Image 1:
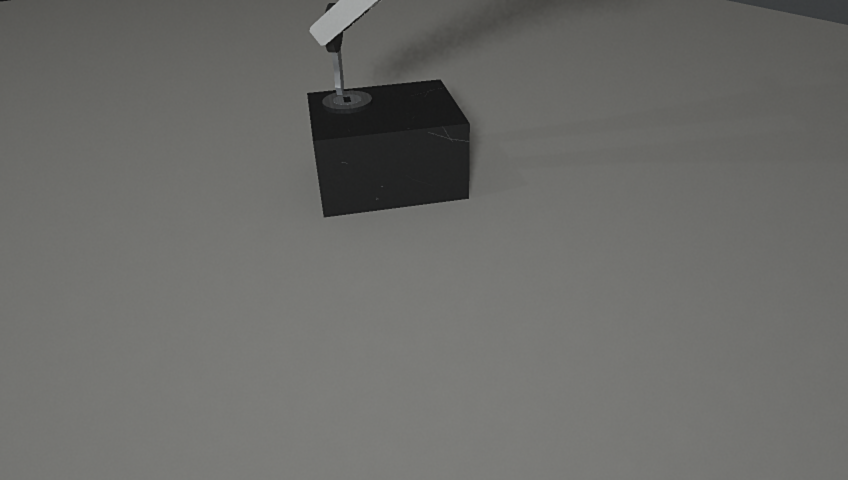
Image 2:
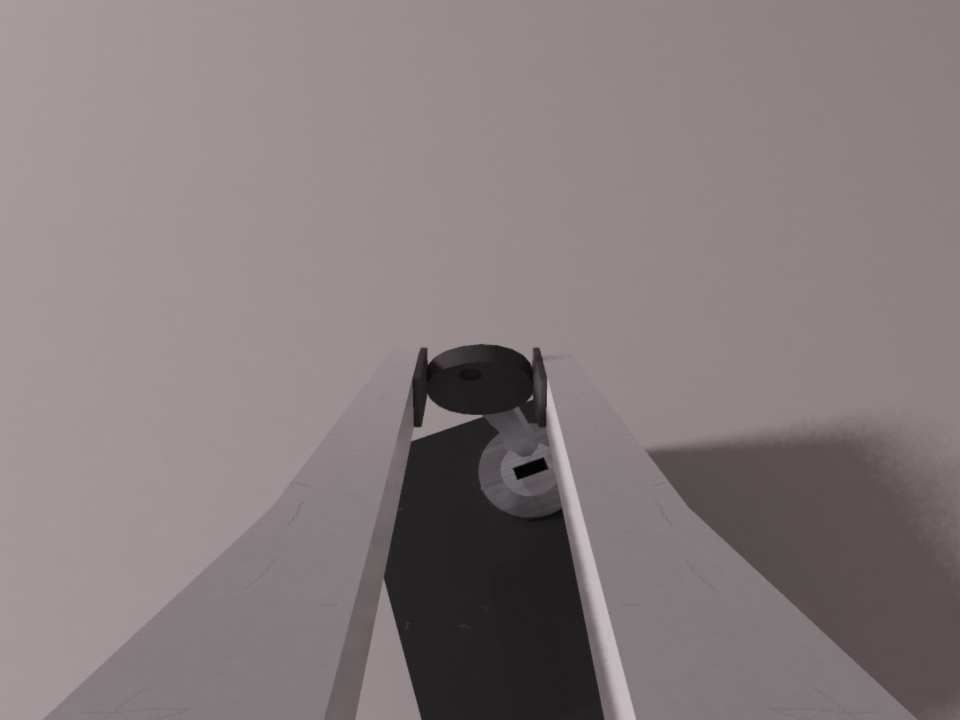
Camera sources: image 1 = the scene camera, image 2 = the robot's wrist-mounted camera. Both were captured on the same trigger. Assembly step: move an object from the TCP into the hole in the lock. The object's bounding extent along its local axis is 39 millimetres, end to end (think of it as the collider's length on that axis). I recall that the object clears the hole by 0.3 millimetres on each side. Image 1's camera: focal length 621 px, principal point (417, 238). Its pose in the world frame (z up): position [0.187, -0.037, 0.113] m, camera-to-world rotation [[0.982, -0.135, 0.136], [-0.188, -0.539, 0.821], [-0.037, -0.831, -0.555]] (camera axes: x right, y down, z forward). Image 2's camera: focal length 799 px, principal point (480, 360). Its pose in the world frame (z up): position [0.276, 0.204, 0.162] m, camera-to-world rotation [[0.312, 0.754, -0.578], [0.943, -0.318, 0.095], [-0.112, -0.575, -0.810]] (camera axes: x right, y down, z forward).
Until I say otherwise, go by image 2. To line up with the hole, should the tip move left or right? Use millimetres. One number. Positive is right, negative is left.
0.5
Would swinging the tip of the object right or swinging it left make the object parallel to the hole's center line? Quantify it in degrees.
Left, 12°
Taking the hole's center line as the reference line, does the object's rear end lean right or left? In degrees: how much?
Left, 12°
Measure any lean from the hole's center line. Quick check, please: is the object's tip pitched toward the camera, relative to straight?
No
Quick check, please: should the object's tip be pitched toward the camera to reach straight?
Yes
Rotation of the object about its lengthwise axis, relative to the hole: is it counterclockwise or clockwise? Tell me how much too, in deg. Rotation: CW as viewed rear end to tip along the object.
Clockwise, 18°
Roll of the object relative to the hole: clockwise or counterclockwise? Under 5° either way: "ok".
Clockwise
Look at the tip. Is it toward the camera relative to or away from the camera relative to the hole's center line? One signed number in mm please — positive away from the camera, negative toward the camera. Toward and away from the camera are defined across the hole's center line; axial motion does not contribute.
2.6
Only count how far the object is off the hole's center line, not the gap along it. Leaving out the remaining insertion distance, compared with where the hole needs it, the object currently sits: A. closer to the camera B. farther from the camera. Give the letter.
B
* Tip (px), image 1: (340, 93)
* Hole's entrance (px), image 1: (347, 99)
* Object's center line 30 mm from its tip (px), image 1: (333, 28)
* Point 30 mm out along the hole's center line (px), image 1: (339, 29)
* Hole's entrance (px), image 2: (530, 468)
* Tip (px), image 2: (525, 451)
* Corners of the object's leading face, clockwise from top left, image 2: (521, 446), (530, 444), (530, 455), (521, 457)
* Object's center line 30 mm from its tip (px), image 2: (480, 381)
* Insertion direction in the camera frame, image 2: [0.11, 0.58, 0.81]
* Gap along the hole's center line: 2.9 mm
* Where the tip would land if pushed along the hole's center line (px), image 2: (526, 457)
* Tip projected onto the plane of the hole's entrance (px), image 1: (341, 100)
